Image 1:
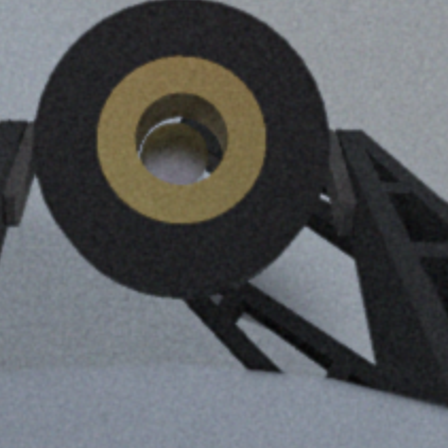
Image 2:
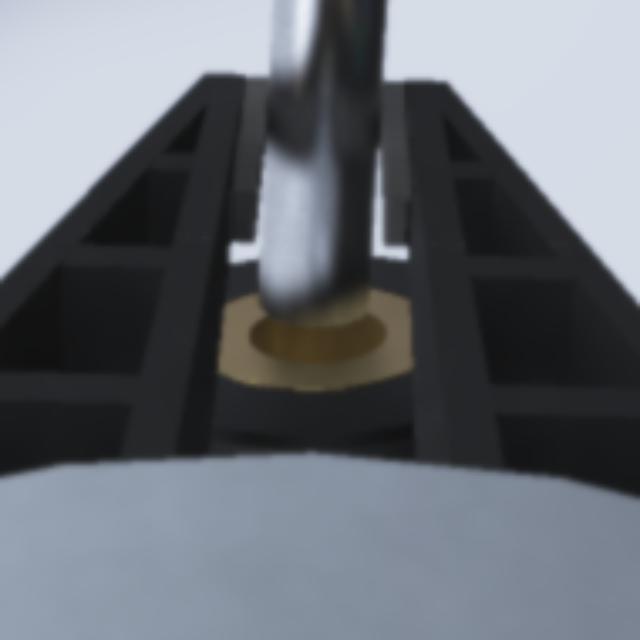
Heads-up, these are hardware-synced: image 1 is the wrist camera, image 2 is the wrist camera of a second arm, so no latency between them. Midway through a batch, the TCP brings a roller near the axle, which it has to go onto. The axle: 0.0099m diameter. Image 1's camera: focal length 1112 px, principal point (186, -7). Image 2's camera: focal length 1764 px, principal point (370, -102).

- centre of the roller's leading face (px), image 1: (180, 159)
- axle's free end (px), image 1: (174, 155)
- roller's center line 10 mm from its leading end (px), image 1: (181, 145)
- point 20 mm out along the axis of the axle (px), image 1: (180, 117)
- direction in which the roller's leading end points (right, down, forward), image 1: [-0.01, 0.33, 0.95]
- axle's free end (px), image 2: (313, 302)
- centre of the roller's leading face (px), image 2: (317, 333)
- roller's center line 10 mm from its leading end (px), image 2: (319, 439)
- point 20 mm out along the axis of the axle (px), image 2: (302, 511)
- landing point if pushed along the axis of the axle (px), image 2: (319, 309)
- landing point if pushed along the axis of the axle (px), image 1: (180, 163)
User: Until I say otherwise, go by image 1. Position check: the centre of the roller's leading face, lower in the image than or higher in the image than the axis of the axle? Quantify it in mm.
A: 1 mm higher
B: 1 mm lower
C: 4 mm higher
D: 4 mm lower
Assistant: B
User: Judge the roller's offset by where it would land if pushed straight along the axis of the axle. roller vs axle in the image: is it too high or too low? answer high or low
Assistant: low
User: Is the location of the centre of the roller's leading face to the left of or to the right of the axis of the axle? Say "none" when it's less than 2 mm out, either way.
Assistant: none
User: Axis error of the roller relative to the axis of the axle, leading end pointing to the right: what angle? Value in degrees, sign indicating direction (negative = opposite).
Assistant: 2
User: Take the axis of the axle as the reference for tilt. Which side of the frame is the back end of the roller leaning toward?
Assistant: Left
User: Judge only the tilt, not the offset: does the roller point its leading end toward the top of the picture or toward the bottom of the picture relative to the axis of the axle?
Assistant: up
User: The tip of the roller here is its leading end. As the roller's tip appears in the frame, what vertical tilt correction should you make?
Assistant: Tip tilted down
